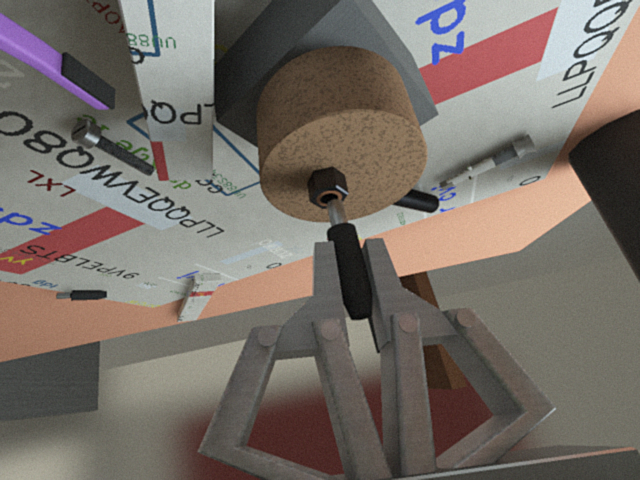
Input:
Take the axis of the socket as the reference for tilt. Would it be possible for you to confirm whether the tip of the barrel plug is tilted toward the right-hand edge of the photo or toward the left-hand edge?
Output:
It is tilted toward the left-hand edge.
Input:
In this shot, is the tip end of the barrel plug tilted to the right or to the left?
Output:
It's tilted to the left.
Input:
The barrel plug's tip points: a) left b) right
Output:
a
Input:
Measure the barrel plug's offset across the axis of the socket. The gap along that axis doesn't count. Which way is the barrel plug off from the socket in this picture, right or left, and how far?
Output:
Right, 1.4 mm
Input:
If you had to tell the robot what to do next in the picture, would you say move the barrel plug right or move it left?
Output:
I'd say move it left.
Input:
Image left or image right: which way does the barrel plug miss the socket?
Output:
Image right
